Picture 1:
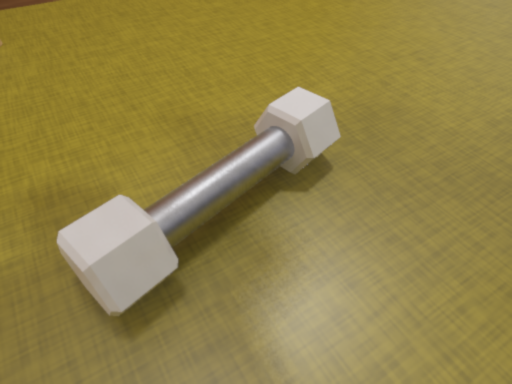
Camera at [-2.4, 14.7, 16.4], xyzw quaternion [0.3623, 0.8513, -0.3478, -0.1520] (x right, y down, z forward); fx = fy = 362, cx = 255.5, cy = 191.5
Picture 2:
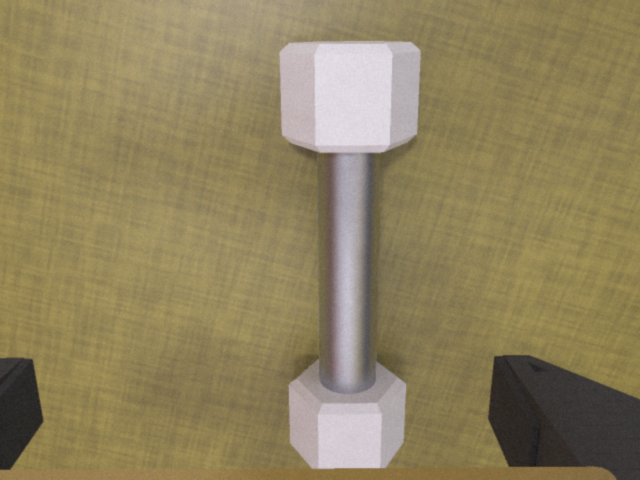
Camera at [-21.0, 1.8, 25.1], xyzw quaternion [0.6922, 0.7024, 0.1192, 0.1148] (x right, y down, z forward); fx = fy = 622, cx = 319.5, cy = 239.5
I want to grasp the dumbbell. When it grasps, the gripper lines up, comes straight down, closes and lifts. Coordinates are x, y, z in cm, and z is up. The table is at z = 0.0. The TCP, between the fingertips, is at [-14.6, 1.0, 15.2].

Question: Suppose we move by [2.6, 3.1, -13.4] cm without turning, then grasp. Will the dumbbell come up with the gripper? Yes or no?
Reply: Yes

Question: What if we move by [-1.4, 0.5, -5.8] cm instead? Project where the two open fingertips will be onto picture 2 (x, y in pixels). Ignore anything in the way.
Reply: [142, 222] and [456, 221]
